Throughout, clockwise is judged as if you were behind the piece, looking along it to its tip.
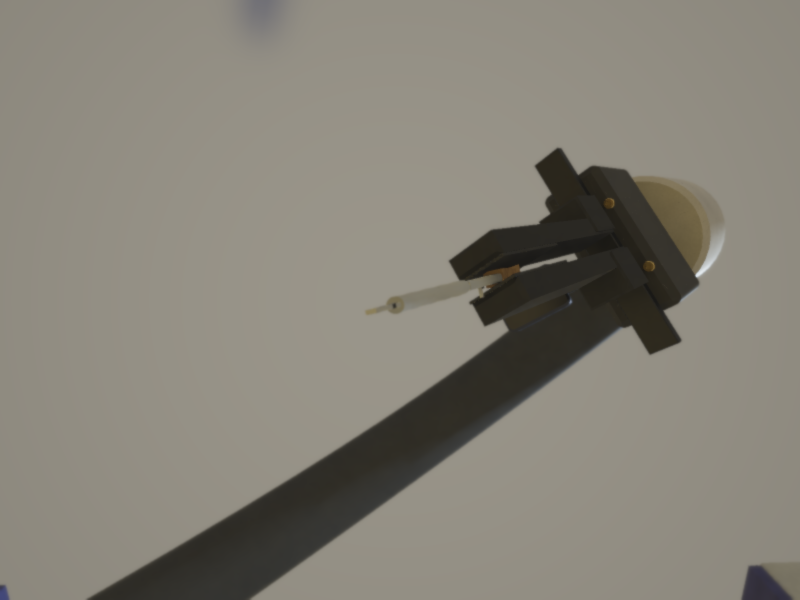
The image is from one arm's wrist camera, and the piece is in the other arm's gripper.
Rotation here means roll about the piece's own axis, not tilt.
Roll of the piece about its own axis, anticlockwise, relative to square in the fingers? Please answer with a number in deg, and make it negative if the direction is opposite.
19
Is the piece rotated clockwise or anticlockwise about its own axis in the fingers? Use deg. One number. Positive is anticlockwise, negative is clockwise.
19
